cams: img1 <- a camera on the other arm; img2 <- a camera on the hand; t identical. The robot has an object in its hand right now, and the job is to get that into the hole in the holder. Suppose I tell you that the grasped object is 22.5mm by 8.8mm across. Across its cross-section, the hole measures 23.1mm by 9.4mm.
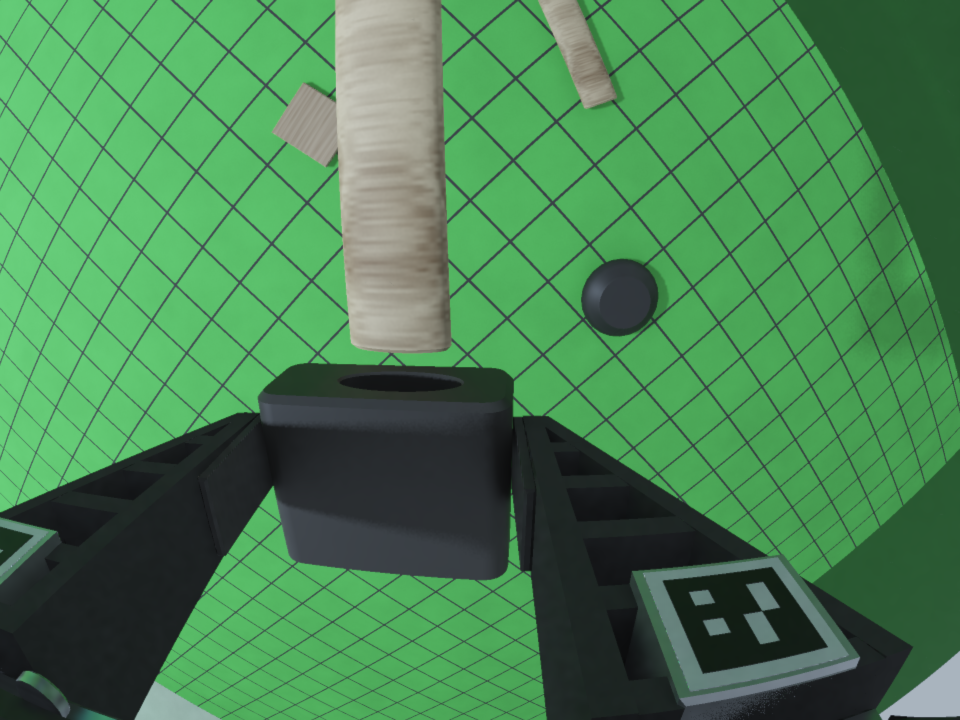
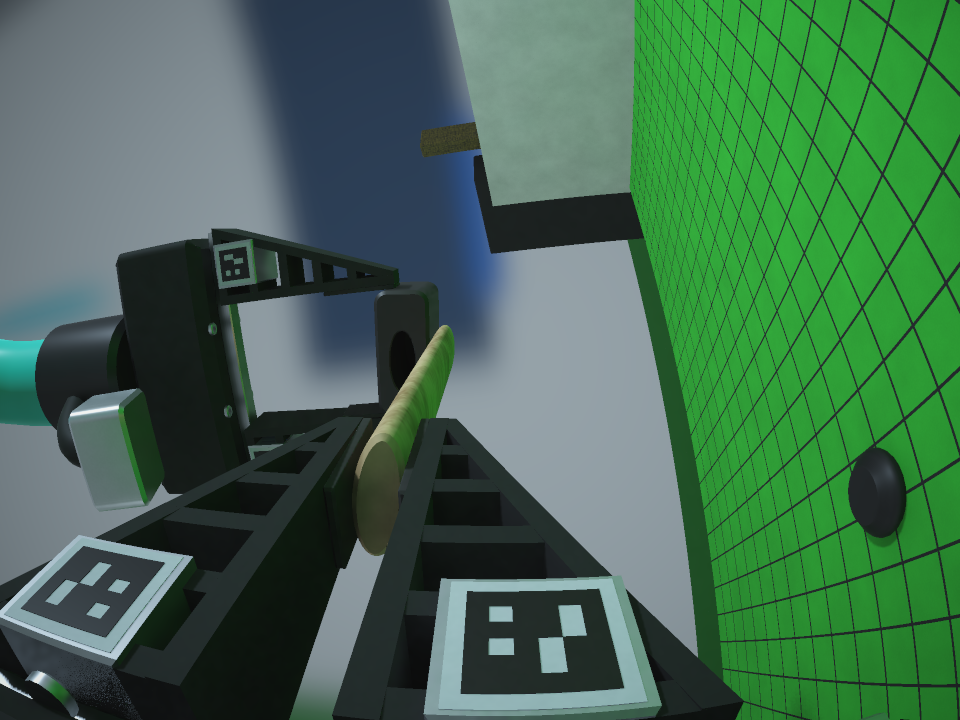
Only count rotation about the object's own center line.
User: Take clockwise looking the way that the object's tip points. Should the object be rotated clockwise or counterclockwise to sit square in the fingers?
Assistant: Counterclockwise
